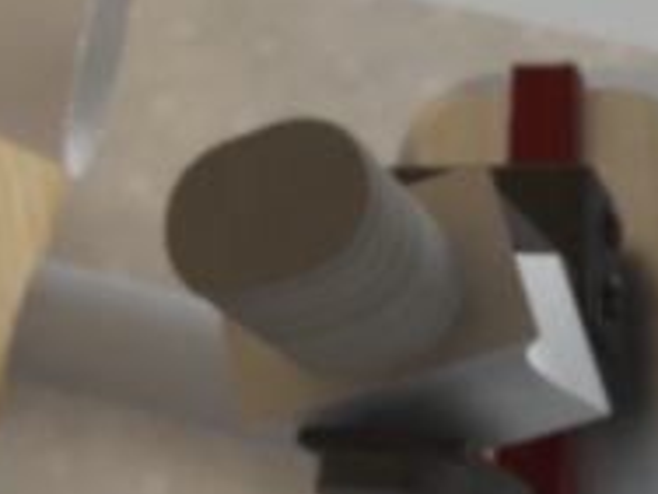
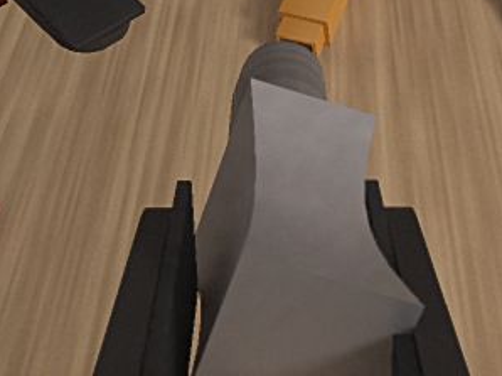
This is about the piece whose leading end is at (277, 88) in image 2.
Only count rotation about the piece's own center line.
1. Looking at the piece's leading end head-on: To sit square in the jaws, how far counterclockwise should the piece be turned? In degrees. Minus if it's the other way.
-20
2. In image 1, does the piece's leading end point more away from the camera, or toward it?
Toward
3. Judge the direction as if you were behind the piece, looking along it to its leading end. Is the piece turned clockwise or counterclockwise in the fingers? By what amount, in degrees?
Clockwise, 20°
